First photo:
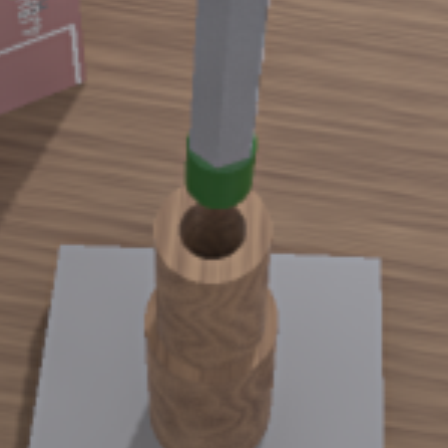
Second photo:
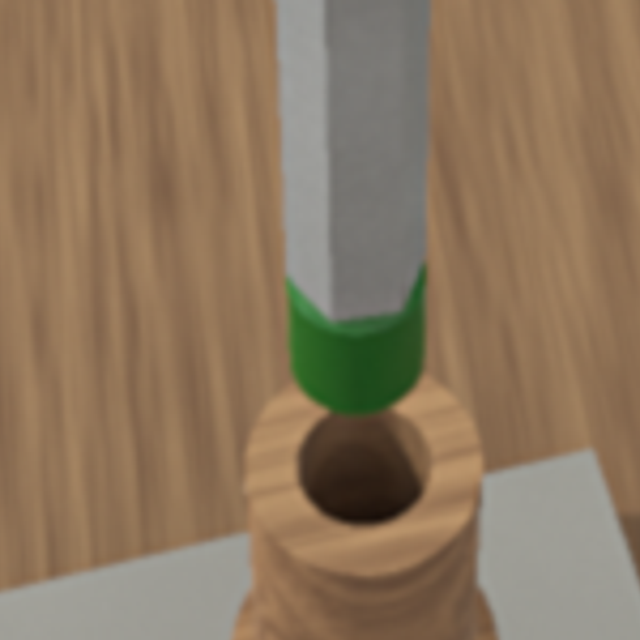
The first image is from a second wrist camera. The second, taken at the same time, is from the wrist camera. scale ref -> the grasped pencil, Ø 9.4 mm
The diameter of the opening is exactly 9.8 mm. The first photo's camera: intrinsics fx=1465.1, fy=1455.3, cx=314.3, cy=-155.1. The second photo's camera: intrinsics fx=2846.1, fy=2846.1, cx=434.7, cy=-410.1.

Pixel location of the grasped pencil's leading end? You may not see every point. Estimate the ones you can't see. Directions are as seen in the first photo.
(218, 183)
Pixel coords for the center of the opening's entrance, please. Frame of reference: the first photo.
(212, 229)
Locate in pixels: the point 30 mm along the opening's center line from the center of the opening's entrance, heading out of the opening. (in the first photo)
(214, 111)
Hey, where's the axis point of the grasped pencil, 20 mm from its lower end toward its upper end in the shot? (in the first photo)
(225, 101)
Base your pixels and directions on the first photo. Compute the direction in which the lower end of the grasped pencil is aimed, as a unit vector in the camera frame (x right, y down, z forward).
[-0.09, 0.69, 0.71]
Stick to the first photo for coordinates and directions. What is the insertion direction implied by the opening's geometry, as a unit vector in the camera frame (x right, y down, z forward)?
[-0.06, 0.70, 0.71]
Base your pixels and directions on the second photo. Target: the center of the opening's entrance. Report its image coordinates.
(364, 464)
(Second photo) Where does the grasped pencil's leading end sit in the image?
(357, 364)
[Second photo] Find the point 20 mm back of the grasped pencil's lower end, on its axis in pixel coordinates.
(355, 185)
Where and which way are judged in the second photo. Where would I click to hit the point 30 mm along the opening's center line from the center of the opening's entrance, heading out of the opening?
(362, 221)
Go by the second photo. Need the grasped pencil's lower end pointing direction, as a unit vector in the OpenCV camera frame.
[-0.01, 0.76, 0.65]
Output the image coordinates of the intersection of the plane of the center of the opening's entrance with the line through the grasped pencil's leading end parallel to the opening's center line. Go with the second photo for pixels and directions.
(358, 457)
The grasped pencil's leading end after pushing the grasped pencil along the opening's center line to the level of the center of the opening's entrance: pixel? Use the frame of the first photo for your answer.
(217, 227)
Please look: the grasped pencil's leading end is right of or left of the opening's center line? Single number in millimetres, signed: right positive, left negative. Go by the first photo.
0.7
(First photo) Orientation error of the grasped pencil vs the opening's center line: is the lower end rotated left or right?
Left
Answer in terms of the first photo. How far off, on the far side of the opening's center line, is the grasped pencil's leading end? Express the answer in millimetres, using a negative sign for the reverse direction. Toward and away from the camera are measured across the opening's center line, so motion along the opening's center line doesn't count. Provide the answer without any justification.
0.2
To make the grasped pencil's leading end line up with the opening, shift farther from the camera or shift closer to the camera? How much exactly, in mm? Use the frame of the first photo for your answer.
0.2 mm closer
